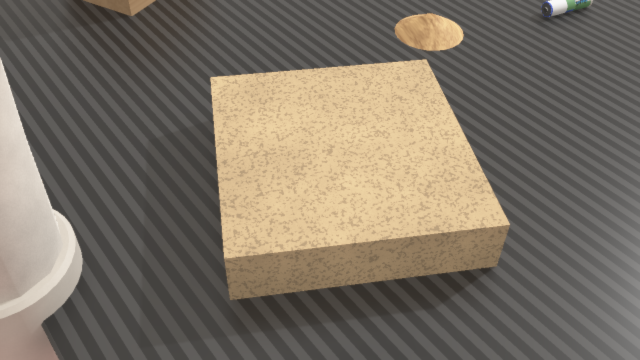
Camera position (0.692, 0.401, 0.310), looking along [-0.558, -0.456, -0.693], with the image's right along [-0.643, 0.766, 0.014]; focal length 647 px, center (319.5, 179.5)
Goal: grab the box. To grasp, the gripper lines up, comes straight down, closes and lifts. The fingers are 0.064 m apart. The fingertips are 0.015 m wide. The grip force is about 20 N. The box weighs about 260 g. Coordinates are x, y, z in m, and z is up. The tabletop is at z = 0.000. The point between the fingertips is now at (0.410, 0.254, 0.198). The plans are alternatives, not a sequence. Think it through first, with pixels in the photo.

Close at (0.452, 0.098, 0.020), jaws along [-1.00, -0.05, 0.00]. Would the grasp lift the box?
Open fingertips: (175, 127) and (236, 85)
Their height above the table: 0.020 m
Way in: clear.
The fingers overlap it by 0.018 m from their tips.
They meet a corner or a slope.
That's too steep for friction to hold.
Answer: No

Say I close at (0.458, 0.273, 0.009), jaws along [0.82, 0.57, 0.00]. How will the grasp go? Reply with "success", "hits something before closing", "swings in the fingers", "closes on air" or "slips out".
Open fingertips: (397, 280) and (398, 201)
Their height above the table: 0.009 m
Way in: a finger hits the box at (391, 168).
Answer: hits something before closing
